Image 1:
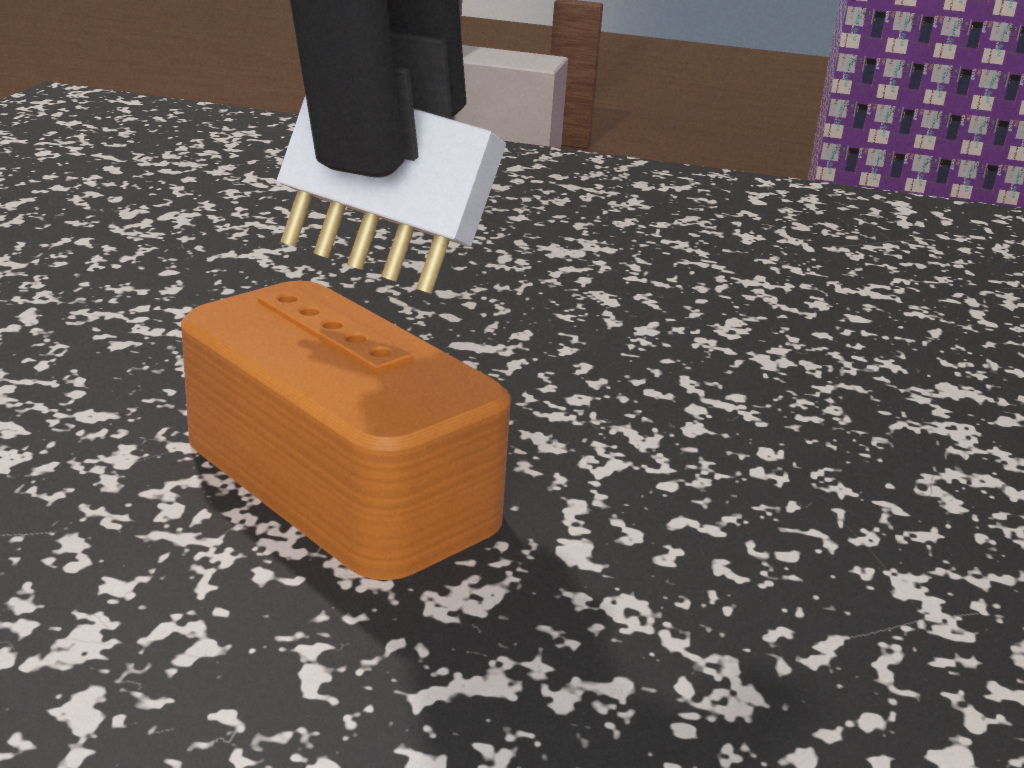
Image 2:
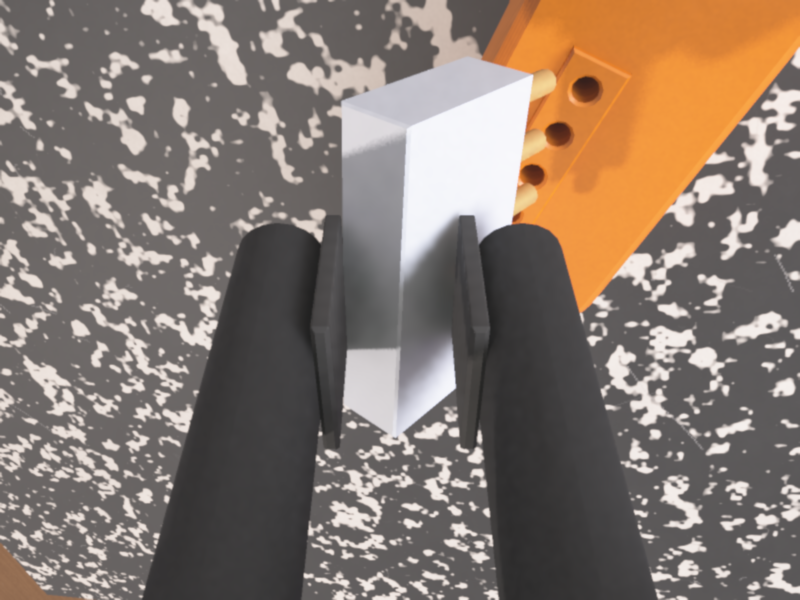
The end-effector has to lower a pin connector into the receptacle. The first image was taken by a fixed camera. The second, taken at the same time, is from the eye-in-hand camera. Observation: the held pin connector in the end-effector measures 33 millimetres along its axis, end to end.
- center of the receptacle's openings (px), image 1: (332, 323)
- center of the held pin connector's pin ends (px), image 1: (354, 267)
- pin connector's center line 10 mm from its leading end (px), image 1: (370, 219)
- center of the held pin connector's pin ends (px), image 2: (527, 193)
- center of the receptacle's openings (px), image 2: (531, 176)
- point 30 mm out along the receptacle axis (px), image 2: (517, 293)
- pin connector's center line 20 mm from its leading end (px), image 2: (440, 246)
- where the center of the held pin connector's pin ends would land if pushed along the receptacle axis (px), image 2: (533, 148)
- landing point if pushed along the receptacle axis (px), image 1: (354, 328)

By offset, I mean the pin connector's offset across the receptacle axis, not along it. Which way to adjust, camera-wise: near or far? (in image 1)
Far.

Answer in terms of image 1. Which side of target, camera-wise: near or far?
Near.

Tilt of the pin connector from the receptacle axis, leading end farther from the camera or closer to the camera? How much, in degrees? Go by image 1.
23° closer

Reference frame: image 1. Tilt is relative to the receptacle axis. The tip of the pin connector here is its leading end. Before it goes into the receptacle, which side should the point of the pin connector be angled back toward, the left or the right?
It should be angled back toward the right.

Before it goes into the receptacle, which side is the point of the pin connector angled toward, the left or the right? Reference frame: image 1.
It's angled toward the left.

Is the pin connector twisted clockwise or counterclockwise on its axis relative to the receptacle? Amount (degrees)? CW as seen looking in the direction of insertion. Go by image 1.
22° counterclockwise

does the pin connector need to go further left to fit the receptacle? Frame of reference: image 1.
yes
